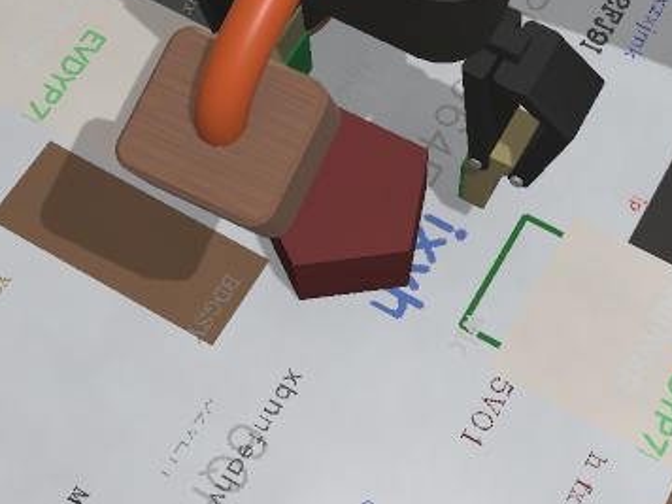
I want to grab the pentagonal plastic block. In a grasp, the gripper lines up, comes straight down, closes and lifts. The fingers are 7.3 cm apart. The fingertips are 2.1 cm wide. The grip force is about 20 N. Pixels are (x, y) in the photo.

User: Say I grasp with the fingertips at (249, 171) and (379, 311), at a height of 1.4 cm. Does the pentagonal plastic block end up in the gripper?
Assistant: Yes
